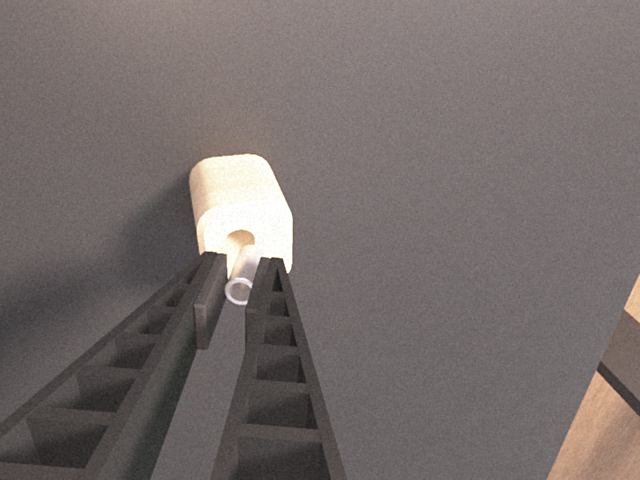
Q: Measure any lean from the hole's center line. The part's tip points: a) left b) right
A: b
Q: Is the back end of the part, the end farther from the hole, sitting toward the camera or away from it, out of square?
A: Toward the camera
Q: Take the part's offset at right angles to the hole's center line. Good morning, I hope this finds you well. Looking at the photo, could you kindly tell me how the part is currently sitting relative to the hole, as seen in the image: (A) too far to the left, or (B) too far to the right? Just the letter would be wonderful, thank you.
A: B
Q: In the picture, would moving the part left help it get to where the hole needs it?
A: Yes
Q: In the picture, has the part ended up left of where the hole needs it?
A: No
